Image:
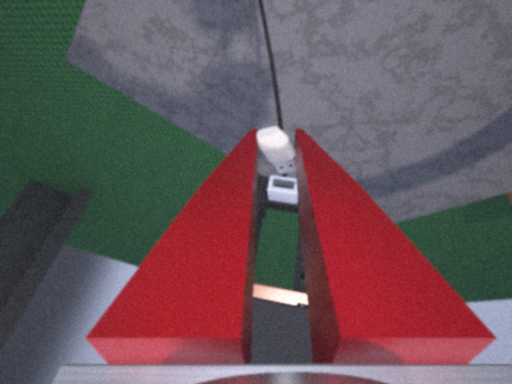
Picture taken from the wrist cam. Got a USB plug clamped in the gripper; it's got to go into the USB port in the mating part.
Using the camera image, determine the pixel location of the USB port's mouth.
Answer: [283, 184]

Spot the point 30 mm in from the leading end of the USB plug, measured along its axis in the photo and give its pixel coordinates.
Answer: [268, 134]

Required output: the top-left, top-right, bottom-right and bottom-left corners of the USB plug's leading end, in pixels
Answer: [279, 167], [300, 163], [300, 170], [279, 174]

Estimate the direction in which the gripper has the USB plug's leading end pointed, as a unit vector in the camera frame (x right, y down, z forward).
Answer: [0.39, 0.64, 0.66]

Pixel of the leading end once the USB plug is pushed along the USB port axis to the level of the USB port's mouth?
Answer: [289, 180]

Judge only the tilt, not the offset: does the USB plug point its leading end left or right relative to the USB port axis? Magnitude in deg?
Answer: right, 20 degrees

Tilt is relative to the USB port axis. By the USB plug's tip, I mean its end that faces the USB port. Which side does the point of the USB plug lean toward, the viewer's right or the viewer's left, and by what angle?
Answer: The viewer's right, 20°

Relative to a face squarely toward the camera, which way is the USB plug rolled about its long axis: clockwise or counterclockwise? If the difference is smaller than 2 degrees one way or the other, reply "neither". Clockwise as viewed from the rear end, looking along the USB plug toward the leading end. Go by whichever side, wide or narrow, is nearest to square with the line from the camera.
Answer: clockwise

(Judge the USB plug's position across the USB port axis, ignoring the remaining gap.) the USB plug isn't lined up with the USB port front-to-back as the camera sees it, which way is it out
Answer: back, away from the camera

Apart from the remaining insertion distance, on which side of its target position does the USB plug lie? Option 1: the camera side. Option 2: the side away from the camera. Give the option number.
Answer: 2

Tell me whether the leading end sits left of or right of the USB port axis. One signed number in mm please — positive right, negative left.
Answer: 3.8

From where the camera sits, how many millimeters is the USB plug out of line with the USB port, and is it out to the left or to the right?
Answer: 3.8 mm, to the right

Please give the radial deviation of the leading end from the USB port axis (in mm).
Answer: 4.5 mm
